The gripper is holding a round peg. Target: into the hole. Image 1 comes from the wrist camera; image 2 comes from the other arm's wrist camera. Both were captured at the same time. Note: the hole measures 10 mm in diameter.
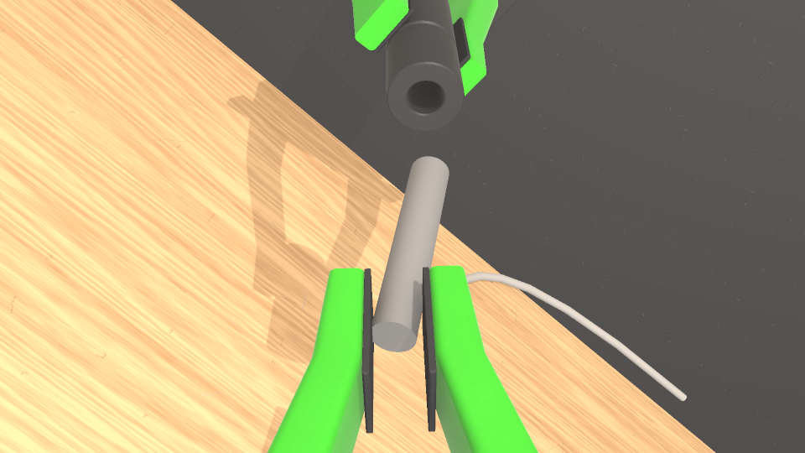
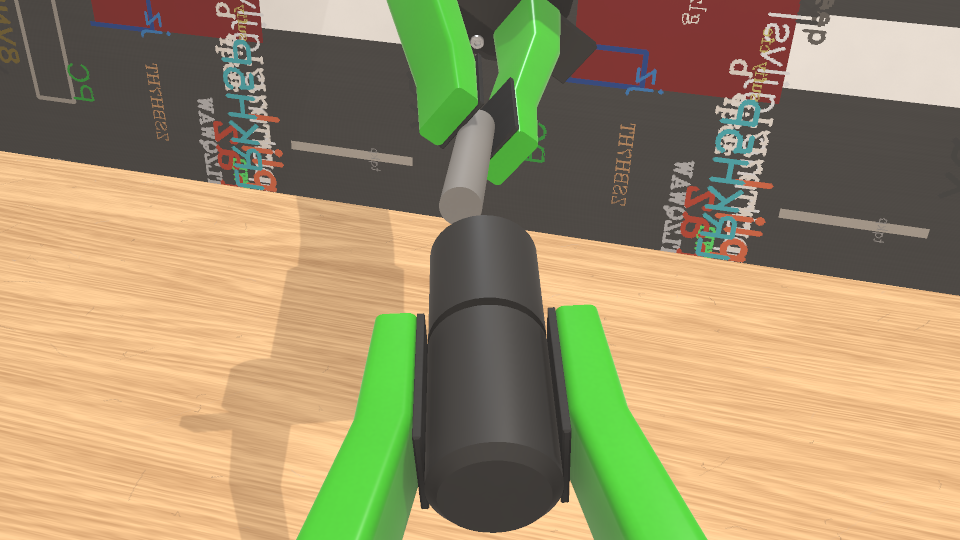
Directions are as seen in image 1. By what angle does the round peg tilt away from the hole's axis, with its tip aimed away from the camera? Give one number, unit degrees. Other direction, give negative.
-4
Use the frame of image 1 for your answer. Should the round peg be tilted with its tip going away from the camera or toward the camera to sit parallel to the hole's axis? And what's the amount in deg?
Away, 4 deg
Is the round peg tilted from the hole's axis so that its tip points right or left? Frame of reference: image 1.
Right
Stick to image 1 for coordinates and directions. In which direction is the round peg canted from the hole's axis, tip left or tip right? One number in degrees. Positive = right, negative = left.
11
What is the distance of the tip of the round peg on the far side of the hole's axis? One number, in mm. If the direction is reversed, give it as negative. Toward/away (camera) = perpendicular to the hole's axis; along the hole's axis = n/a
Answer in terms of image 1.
7
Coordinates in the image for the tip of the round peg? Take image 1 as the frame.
(430, 171)
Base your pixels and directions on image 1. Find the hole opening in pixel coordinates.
(425, 98)
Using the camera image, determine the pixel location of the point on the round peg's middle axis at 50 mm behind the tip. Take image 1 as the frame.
(395, 328)
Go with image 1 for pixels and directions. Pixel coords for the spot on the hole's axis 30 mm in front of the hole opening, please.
(431, 160)
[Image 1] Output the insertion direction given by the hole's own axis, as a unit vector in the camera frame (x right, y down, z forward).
[-0.02, -0.62, 0.78]
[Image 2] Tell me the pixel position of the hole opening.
(483, 257)
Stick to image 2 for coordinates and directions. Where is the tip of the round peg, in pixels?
(460, 206)
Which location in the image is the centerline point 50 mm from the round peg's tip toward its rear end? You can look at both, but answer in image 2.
(476, 129)
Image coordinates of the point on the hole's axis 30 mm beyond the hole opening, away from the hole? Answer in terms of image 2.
(479, 173)
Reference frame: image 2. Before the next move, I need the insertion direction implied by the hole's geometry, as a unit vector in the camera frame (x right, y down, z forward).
[0.03, 0.63, -0.78]
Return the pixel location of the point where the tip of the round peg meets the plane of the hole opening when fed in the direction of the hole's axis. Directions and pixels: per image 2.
(461, 278)
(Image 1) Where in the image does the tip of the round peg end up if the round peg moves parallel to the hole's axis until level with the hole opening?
(425, 120)
